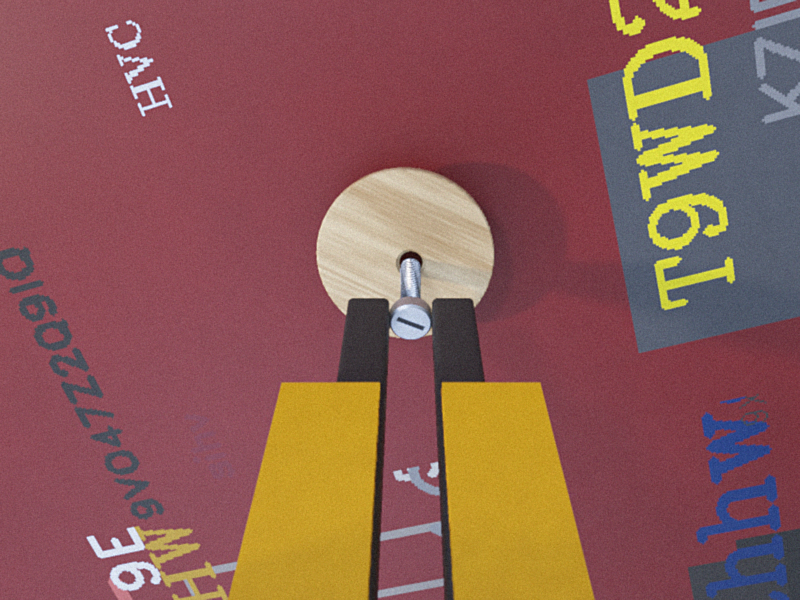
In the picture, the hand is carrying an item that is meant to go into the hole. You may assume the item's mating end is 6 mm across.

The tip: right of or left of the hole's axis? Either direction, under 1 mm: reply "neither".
neither
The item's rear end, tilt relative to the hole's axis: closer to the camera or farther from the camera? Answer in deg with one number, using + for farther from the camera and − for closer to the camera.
11
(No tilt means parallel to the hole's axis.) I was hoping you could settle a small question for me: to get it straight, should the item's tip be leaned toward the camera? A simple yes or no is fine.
No
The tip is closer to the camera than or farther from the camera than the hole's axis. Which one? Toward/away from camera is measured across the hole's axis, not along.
Farther
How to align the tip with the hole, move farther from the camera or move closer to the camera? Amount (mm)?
1 mm closer
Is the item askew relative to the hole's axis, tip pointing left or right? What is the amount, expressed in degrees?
4 degrees left
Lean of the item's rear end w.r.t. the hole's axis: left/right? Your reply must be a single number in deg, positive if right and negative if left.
4
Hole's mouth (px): (410, 263)
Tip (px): (410, 266)
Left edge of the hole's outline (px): (398, 261)
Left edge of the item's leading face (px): (401, 265)
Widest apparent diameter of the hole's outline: 24 px
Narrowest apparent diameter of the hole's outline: 22 px
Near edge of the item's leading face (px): (411, 258)
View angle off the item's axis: 31 degrees
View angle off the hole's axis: 20 degrees
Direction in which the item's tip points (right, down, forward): [0.00, -0.55, 0.84]
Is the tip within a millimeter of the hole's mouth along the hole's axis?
Yes
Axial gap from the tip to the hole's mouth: 1 mm
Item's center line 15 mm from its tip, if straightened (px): (408, 284)
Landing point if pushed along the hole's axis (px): (410, 265)
